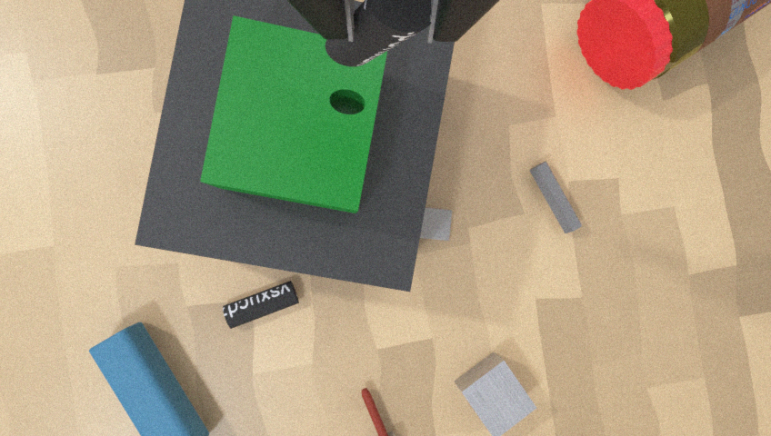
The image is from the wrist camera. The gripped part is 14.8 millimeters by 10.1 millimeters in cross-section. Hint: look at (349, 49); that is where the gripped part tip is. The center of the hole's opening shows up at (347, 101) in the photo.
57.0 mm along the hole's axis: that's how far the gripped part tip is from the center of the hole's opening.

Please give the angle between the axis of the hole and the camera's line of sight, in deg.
16°

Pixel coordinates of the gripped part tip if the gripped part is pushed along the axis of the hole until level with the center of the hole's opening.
(347, 101)

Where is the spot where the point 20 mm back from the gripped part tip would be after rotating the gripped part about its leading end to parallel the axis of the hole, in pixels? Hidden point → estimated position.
(350, 18)

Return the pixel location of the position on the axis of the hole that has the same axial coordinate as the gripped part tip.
(349, 49)

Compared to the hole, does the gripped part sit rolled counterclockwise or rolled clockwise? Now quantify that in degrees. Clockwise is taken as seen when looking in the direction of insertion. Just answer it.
counterclockwise, 8°

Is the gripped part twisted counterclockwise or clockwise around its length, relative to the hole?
counterclockwise

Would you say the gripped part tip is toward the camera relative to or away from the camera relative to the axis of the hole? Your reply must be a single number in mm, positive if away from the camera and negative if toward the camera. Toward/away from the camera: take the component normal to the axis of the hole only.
0.0

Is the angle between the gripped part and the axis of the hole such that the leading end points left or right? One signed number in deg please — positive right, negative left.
-15

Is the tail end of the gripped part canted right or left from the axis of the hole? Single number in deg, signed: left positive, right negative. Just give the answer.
-15

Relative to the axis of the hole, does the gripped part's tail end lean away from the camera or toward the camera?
toward

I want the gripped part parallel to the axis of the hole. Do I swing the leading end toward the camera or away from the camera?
toward
